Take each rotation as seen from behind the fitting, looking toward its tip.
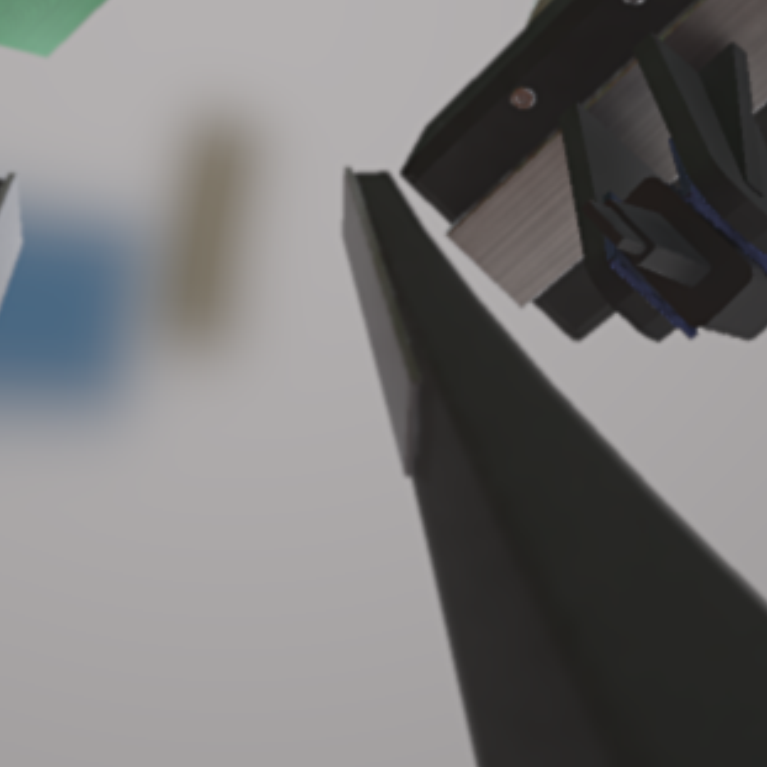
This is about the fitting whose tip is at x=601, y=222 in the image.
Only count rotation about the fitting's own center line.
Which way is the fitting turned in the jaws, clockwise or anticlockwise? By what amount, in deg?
Clockwise, 6°
